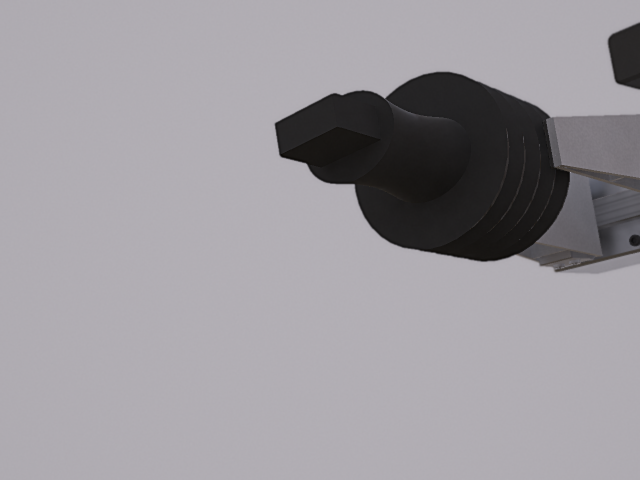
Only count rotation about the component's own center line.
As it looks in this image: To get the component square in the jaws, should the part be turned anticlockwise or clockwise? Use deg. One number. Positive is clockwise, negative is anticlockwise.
+5
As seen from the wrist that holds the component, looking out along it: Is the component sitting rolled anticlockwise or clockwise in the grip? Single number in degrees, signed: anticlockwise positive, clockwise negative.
-5
